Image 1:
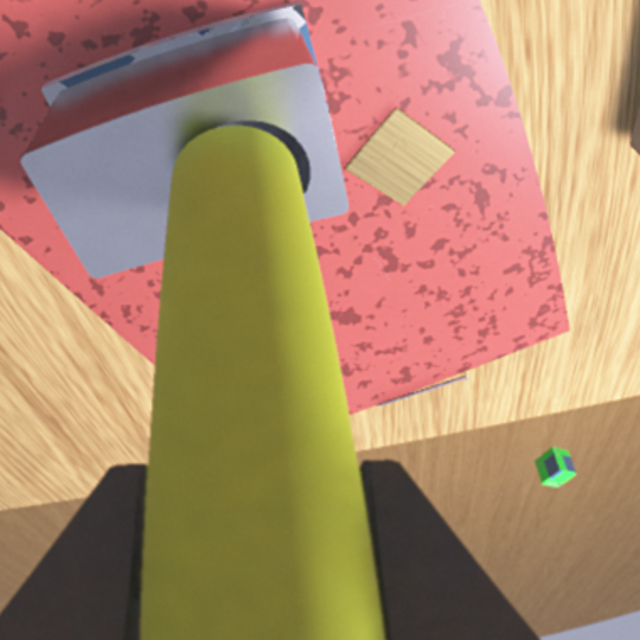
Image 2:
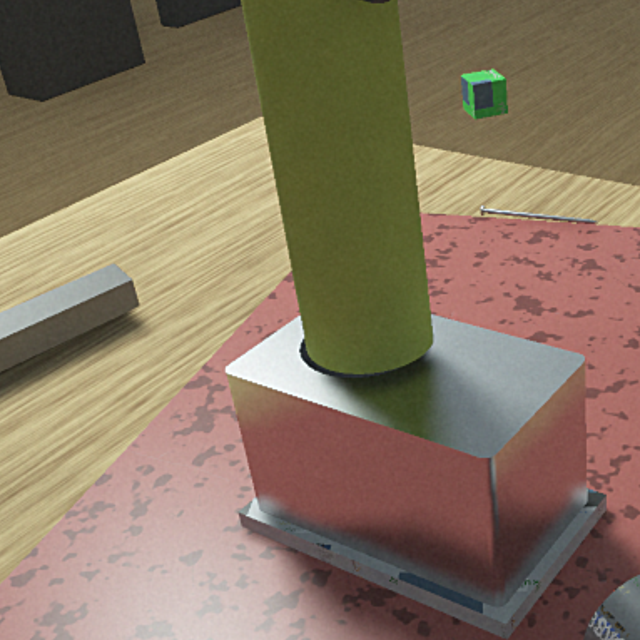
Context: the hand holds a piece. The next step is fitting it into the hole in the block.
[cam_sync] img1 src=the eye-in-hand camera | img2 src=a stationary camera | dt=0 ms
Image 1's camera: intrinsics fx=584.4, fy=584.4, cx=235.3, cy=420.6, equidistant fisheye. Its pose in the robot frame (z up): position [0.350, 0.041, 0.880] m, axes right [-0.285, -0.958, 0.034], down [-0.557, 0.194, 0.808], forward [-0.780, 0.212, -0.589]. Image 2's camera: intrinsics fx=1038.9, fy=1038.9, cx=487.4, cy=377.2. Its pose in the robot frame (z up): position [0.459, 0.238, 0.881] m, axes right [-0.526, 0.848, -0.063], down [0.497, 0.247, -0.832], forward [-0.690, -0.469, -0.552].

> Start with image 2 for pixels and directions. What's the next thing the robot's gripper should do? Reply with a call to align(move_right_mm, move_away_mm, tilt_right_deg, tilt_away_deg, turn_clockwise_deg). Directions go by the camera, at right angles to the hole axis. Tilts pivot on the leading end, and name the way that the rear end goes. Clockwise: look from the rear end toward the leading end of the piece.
align(-2.3, 3.5, 0, 0, -15)
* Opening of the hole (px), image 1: (248, 176)
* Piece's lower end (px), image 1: (234, 181)
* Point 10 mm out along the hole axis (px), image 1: (249, 192)
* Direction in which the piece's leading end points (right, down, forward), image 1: [-0.03, -0.81, 0.59]
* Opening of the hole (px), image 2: (364, 341)
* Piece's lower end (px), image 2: (371, 338)
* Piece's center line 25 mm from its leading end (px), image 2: (360, 262)
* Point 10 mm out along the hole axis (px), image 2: (359, 312)
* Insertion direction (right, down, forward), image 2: [0.06, 0.83, 0.55]
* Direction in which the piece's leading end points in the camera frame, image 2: [0.06, 0.83, 0.55]
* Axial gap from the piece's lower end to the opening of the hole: 3.0 mm
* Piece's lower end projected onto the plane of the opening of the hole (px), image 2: (372, 346)
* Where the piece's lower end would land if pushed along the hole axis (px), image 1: (234, 176)
